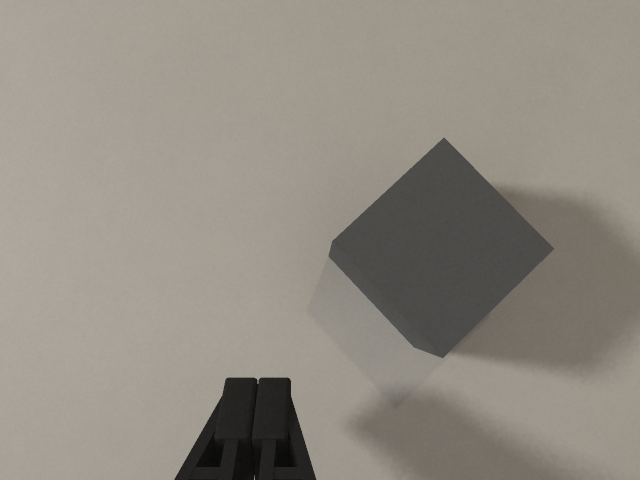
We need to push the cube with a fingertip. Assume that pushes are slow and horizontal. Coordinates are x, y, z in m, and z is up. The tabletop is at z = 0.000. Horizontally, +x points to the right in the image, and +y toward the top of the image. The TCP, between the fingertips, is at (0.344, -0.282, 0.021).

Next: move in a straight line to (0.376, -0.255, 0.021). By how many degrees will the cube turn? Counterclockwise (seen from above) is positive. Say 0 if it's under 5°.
0

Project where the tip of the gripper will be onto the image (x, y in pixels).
(416, 266)

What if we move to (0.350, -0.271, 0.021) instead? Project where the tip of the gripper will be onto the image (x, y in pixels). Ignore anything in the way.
(288, 347)

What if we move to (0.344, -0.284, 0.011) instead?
(263, 404)
